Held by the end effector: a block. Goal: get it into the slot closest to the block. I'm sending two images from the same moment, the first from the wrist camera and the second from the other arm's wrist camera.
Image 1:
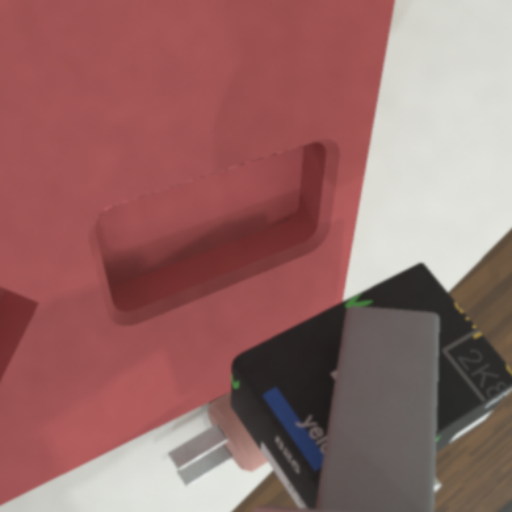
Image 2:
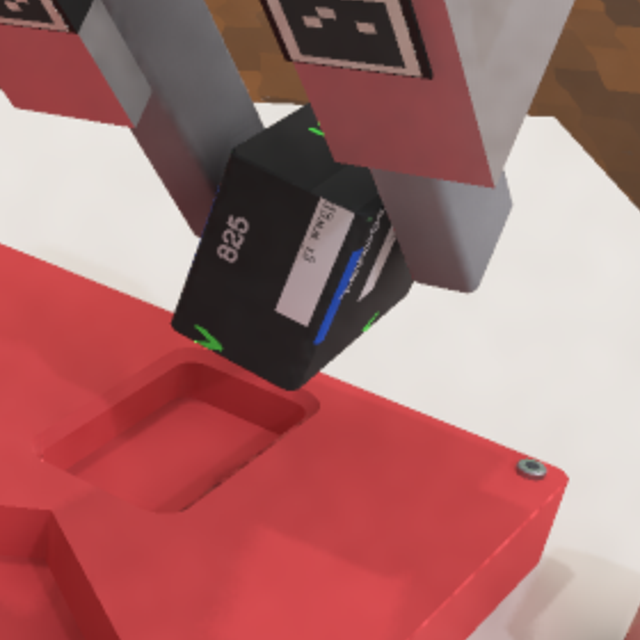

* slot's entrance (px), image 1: (227, 233)
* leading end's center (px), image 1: (327, 334)
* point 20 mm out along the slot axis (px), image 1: (283, 297)
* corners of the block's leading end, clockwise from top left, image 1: (230, 357), (426, 258), (399, 317), (229, 409)
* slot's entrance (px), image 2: (179, 423)
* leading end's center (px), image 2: (292, 308)
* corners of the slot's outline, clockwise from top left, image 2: (33, 447), (190, 348), (317, 400), (165, 512)
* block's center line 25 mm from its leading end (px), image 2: (347, 175)
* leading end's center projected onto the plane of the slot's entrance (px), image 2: (265, 431)
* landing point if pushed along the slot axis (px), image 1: (263, 262)
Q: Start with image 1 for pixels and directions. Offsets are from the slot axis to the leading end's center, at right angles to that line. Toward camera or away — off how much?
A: 14.6 mm away from the camera.
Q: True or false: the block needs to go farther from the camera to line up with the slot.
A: False
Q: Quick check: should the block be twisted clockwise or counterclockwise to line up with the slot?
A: clockwise
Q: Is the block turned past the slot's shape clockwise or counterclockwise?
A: counterclockwise
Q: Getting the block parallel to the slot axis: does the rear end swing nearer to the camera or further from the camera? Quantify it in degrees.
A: nearer, 8 degrees
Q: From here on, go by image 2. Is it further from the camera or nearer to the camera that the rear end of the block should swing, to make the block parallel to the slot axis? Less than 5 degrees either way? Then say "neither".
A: neither
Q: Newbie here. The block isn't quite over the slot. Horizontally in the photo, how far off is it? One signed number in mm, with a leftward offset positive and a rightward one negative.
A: -14.4 mm
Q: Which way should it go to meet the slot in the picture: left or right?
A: Left
